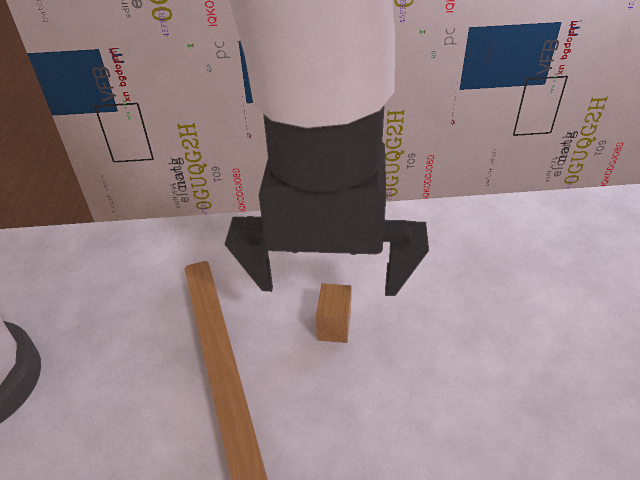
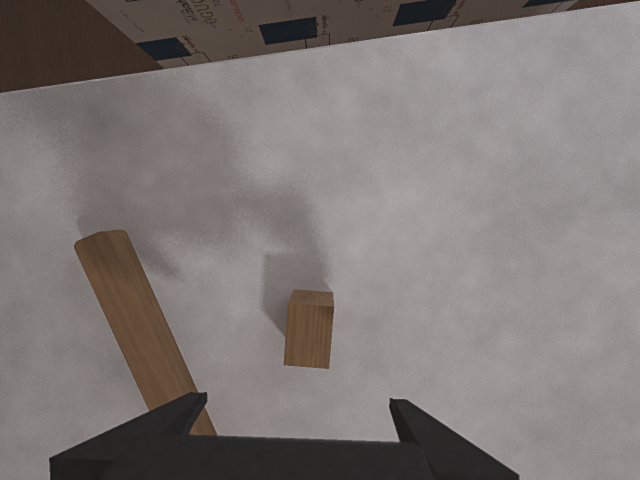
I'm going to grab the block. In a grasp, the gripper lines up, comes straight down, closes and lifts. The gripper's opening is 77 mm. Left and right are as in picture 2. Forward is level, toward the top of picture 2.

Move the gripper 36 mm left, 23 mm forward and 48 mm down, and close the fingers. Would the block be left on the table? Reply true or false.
true

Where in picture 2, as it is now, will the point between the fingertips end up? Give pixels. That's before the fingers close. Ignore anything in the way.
(240, 312)
